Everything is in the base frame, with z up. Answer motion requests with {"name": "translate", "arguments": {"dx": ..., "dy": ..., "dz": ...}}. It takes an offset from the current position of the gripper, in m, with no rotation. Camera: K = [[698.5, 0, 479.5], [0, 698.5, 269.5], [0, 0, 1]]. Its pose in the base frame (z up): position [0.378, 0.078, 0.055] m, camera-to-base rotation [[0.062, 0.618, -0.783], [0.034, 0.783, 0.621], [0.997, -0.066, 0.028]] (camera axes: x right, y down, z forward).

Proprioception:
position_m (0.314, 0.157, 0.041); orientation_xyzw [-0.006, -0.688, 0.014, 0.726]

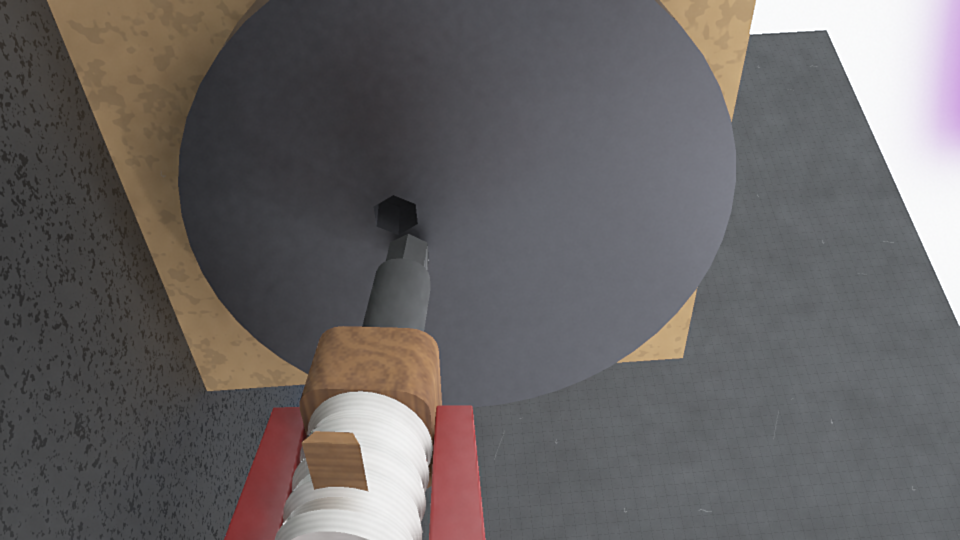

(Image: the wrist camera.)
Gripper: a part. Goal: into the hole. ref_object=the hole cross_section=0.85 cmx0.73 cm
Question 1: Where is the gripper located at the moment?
(0.314, 0.157, 0.041)

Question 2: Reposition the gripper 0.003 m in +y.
{"name": "translate", "arguments": {"dx": 0.000, "dy": 0.003, "dz": 0.000}}

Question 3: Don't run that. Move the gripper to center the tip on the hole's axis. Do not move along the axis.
{"name": "translate", "arguments": {"dx": 0.000, "dy": -0.007, "dz": -0.002}}
